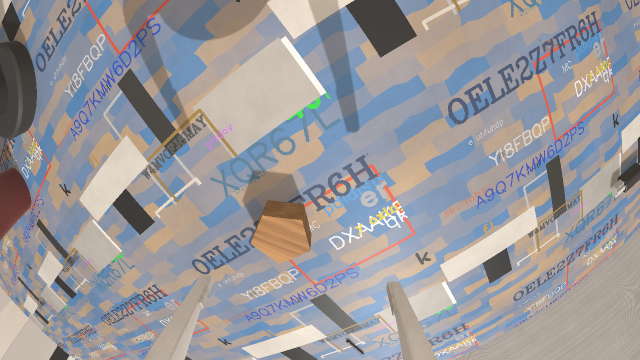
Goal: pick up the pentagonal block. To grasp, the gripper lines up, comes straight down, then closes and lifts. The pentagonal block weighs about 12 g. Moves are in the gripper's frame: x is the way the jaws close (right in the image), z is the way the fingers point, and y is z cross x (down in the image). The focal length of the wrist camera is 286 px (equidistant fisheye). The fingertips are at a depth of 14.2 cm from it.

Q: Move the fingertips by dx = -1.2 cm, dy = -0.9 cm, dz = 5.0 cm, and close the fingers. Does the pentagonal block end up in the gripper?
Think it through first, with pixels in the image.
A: Open fingertips: [216, 215] and [356, 219]
Their height above the table: 0.9 cm
Way in: clear.
The fingers overlap it by 1.1 cm from their tips.
Width at the pads: 3.0 cm
Once gripped, the pads press on it about 20° from head-on.
Weight: about 12 g
Center of mass: [282, 231], 0.9 cm horizontally from the middle of where it's gripped
The pads can hold that.
Answer: Yes

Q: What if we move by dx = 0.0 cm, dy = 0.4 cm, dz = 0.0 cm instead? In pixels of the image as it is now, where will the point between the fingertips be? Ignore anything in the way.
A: [298, 289]

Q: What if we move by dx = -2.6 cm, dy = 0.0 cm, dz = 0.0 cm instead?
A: [248, 281]

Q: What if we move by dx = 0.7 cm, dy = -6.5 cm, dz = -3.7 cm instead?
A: [307, 223]

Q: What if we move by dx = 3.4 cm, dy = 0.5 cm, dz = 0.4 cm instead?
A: [361, 286]

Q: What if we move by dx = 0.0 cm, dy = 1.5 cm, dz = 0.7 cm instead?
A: [299, 294]
